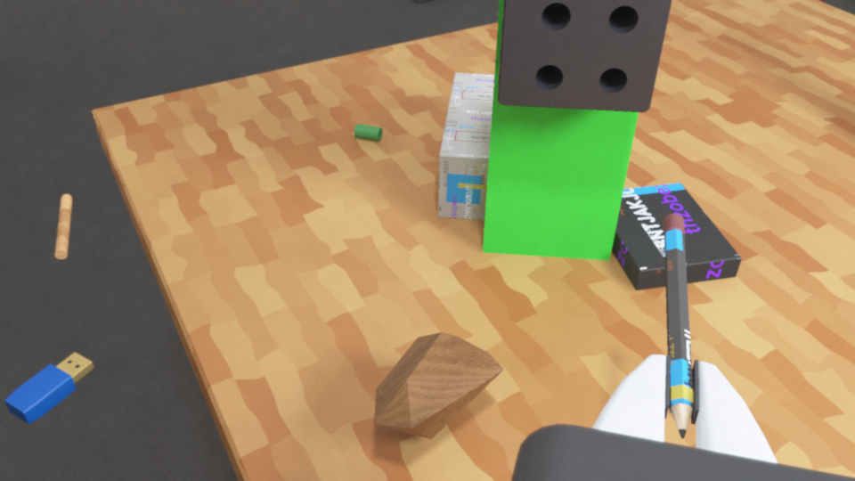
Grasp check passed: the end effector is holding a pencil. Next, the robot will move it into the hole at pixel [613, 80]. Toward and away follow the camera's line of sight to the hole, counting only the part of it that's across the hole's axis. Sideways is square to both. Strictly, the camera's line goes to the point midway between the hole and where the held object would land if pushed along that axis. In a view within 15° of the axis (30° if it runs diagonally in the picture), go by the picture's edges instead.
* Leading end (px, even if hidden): (673, 219)
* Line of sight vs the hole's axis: 27°
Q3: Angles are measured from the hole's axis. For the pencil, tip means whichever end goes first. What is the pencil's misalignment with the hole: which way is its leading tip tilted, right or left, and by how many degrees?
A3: Right, 8 degrees
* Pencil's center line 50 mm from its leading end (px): (677, 323)
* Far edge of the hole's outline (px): (616, 92)
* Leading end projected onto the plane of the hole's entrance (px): (644, 108)
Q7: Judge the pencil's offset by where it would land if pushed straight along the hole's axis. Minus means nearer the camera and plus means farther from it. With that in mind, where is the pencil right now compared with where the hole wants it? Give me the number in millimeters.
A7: +17.5 mm
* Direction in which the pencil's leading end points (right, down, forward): [0.19, -0.67, 0.71]
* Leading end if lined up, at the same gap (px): (635, 187)
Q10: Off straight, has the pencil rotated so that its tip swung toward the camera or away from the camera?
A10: Toward the camera
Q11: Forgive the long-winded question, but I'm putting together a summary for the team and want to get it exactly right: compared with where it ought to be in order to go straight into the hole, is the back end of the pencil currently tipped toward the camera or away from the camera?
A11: Away
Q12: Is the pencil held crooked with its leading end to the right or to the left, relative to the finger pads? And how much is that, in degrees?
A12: Left, 3°
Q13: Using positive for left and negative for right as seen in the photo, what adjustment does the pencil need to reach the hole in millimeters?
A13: +10.2 mm
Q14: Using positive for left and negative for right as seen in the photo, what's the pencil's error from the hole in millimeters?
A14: -10.2 mm
